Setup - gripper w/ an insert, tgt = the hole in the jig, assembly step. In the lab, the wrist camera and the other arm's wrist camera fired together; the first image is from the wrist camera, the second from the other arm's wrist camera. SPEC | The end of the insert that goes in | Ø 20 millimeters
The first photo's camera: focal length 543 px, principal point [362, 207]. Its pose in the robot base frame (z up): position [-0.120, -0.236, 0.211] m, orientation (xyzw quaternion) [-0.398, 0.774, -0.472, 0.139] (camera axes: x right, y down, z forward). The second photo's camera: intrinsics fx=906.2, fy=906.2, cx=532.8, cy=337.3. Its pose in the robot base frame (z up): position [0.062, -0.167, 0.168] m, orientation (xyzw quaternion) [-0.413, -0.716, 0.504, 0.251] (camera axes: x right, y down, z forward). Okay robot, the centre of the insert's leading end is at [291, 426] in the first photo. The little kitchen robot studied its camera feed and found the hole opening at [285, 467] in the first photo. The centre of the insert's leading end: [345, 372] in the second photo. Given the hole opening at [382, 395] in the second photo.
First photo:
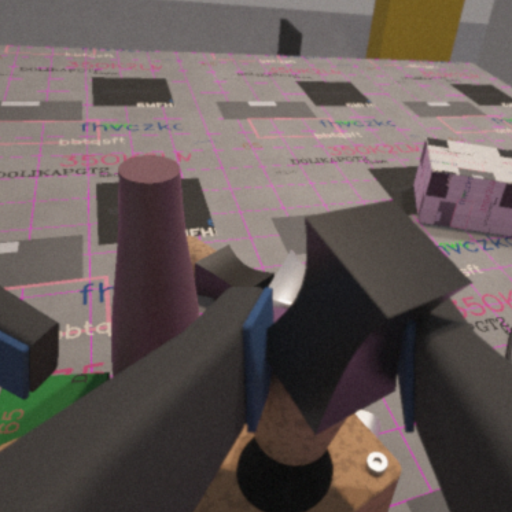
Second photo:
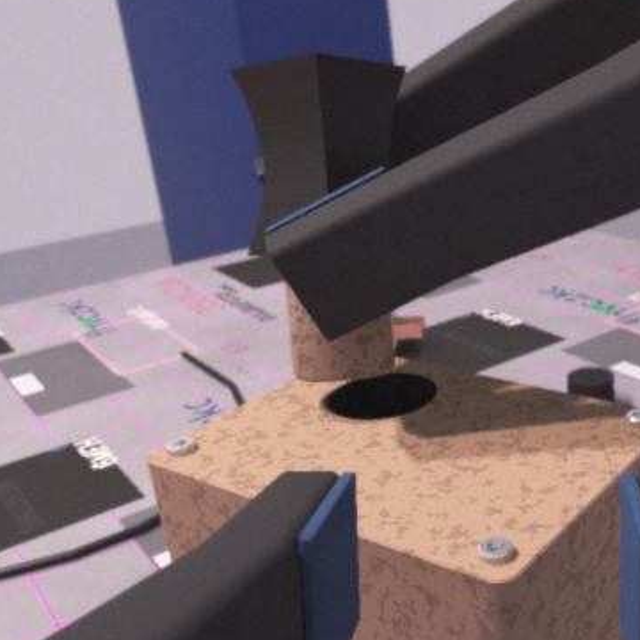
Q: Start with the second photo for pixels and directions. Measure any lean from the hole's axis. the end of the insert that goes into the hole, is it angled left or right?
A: left

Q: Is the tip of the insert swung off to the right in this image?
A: No.

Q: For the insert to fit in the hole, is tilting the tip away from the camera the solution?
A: Yes

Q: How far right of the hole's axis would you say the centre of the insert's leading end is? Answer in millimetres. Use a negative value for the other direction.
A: -6.8

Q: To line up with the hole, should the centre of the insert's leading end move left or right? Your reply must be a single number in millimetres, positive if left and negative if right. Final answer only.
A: -6.8

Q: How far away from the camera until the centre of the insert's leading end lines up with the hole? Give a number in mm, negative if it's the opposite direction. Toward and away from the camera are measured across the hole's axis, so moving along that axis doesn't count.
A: 0.4
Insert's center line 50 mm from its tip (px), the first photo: [370, 285]
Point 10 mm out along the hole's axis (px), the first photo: [289, 441]
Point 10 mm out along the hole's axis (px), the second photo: [376, 350]
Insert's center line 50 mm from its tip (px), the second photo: [324, 118]
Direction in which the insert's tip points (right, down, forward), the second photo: [0.05, 0.99, 0.14]
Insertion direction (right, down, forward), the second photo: [0.06, 0.93, 0.37]
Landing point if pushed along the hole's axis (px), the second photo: [349, 400]
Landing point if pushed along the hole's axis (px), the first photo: [289, 442]
